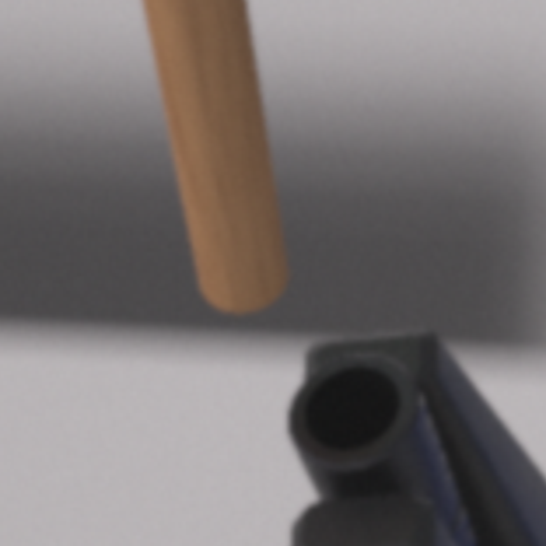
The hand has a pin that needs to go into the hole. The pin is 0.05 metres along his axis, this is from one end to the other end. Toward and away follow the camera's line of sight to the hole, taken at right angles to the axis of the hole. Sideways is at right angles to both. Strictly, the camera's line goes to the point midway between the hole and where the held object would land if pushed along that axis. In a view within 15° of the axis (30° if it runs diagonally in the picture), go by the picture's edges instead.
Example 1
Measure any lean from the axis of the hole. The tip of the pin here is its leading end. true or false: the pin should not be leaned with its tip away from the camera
true
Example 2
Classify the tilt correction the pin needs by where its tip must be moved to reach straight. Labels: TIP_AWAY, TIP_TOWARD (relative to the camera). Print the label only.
TIP_TOWARD
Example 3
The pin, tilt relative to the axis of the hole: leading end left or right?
Left
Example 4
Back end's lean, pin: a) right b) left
a
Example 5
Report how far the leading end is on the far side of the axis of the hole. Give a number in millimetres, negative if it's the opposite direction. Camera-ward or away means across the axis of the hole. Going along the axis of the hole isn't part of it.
8
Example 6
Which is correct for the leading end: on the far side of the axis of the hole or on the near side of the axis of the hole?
Far side
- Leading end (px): (244, 277)
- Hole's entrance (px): (351, 407)
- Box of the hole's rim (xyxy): [303, 366, 400, 450]
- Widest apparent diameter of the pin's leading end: 88 px
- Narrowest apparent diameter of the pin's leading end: 69 px
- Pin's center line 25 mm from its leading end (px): (204, 50)
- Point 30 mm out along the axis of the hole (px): (247, 161)
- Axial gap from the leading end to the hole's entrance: 11 mm
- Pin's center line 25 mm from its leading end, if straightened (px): (142, 54)
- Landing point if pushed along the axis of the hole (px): (280, 355)
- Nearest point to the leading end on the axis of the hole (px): (318, 329)
